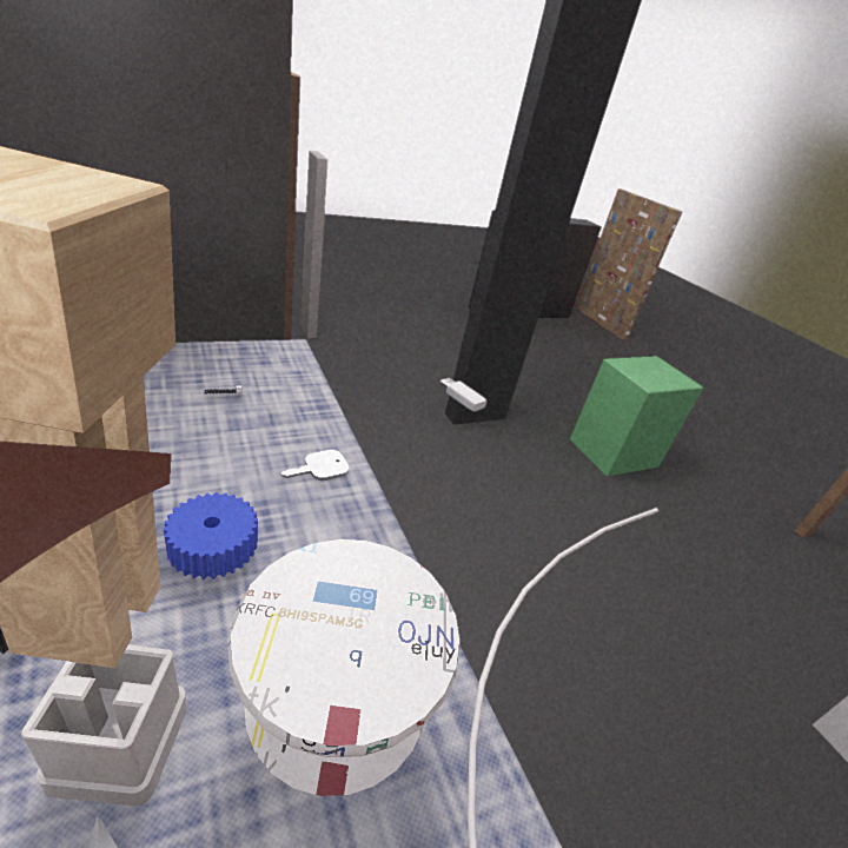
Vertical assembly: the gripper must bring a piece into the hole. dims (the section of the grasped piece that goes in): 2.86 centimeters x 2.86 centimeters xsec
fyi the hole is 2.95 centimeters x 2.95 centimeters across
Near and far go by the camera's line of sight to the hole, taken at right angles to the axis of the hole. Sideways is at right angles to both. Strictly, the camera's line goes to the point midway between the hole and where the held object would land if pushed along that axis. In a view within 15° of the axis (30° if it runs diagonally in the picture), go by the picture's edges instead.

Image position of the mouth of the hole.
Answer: (103, 689)

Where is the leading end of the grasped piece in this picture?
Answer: (92, 619)

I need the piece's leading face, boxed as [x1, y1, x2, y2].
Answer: [22, 577, 153, 666]

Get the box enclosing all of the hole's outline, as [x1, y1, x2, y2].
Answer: [39, 646, 159, 738]

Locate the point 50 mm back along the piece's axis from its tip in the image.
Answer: (68, 499)

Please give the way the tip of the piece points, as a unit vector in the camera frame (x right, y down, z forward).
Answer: [-0.22, 0.82, 0.53]

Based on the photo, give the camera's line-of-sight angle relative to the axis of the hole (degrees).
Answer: 32°

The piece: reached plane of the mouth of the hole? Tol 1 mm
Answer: no

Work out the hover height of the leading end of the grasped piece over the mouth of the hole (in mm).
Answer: 46 mm

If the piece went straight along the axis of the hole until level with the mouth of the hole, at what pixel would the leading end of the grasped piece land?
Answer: (115, 695)

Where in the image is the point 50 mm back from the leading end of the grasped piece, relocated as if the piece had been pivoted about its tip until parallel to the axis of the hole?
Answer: (56, 501)

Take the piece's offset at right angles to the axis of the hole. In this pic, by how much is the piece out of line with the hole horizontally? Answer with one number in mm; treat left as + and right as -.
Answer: -3 mm

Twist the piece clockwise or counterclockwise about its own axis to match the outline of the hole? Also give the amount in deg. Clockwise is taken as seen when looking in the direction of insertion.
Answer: 0°

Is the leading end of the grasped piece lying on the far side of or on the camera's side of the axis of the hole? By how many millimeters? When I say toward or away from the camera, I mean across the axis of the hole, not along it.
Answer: camera's side, 5 mm

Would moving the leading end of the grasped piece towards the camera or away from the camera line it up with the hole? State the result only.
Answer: away

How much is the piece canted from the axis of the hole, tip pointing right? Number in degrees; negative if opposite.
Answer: -3

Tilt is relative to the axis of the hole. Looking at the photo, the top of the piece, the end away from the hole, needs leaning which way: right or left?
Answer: left
